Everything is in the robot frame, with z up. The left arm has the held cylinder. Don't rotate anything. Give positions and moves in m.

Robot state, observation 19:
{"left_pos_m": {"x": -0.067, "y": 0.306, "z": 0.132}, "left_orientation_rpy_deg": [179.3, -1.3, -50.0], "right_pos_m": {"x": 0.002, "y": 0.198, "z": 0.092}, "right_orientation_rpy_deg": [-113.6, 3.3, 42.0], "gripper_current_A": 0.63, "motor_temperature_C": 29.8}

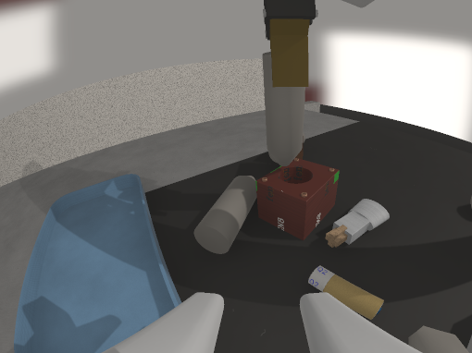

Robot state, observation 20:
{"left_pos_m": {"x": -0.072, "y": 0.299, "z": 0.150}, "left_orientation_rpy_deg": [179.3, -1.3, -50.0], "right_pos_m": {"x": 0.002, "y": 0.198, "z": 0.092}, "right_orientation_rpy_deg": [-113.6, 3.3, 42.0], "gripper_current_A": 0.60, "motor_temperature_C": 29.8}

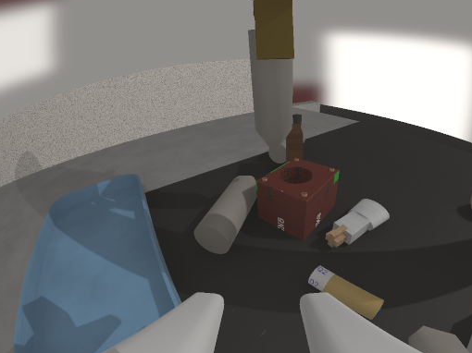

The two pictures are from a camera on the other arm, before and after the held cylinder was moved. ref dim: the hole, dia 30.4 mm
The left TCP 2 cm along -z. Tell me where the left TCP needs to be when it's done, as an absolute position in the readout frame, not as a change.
{"x": -0.072, "y": 0.299, "z": 0.130}
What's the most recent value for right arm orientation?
[-113.6, 3.3, 42.0]
